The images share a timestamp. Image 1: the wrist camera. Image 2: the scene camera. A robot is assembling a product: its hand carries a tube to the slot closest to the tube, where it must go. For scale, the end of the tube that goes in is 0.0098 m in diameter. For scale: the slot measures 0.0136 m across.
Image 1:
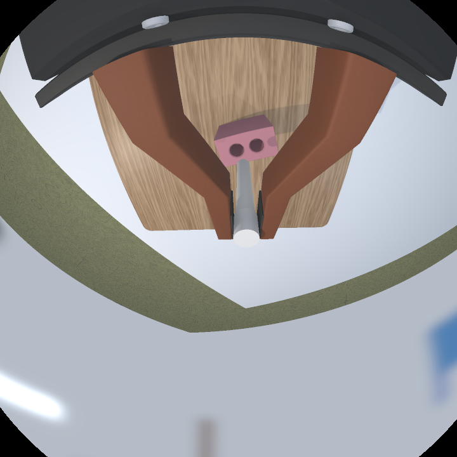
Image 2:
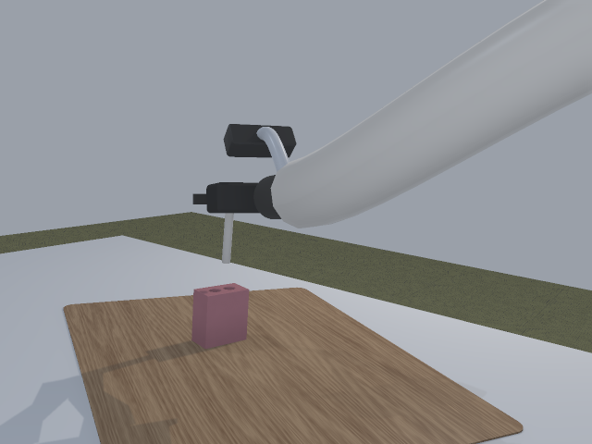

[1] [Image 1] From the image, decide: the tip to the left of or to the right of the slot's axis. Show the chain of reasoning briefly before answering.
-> Tip at [243, 164], slot at [236, 150]
Gap along the axis ≈ 30.3 mm
Pushed straight in, it lands at [242, 150]
Its miss has a component of 5.3 px to the right
Scale that way ≈ 1.07 px/mm
Offset = 5.3 / 1.07 = 5.0 mm
Answer: right
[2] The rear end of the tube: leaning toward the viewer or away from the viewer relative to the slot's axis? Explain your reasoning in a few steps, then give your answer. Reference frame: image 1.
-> If it were straight, the tube would be seen about 26° from end-on
It's seen about 24° from end-on
Its rear end leans 26 - 24 = 2° toward the viewer, so its tip points away from the viewer
Answer: toward
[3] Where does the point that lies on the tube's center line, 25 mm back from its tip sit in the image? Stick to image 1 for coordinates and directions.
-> [243, 178]
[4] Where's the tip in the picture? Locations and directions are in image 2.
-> [226, 262]
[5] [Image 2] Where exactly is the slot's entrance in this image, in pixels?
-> [228, 287]
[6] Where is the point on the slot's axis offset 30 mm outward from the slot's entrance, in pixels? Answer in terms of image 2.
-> [230, 262]
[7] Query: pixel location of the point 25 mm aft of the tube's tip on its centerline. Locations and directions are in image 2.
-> [227, 241]
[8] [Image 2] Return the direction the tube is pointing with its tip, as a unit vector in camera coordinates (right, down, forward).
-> [-0.09, 0.98, 0.18]
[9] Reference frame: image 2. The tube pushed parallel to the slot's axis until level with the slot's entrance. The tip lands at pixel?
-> [224, 288]
